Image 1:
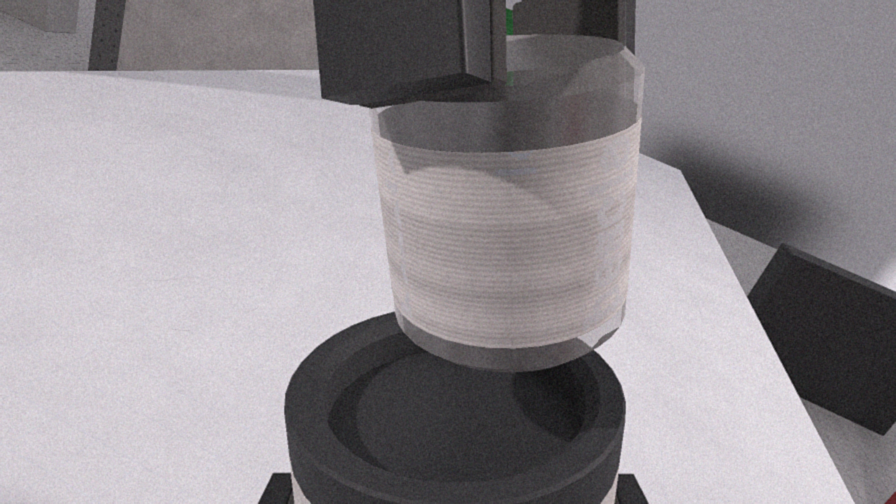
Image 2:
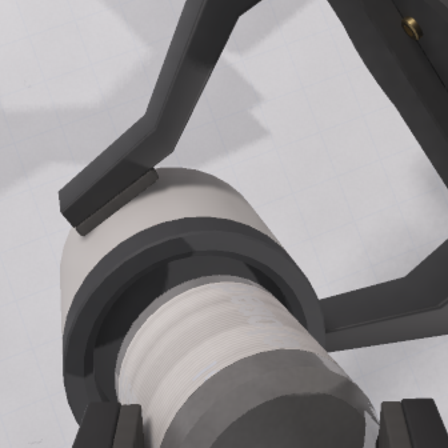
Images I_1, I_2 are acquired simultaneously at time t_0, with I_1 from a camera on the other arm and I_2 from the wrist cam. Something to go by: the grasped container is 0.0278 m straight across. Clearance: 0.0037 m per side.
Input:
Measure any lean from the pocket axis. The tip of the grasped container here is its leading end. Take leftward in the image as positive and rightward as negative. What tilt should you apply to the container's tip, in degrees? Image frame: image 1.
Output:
3.8°
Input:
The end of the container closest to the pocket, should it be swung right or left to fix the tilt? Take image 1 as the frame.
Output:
It should be swung left.
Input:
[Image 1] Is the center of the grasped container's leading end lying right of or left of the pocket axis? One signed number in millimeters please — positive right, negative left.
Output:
6.7
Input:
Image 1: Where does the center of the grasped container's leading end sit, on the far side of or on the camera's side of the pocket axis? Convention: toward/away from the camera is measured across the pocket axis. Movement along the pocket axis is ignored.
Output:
Camera's side
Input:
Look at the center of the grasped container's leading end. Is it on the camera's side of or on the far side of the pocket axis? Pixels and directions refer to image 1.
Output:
Camera's side
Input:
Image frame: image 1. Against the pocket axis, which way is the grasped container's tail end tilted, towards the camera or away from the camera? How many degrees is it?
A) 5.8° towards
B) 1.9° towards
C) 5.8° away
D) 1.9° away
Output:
A
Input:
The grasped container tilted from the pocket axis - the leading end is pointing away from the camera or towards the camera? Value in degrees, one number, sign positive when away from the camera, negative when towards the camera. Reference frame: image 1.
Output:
5.8
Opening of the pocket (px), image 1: (455, 378)
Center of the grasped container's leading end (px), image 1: (508, 311)
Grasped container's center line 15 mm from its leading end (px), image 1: (505, 198)
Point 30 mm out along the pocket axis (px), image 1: (457, 160)
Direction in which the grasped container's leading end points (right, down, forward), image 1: [0.07, 0.89, 0.45]
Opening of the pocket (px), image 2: (200, 358)
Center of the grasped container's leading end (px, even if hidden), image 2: (203, 356)
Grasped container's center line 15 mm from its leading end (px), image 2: (237, 411)
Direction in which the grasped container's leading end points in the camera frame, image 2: [-0.37, -0.19, 0.91]
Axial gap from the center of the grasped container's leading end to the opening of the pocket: 11.6 mm
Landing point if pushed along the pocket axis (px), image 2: (190, 321)
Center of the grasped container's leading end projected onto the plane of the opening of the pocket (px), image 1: (504, 389)
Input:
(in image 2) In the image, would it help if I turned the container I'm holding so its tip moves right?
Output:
Yes
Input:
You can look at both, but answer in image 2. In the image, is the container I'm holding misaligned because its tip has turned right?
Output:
No
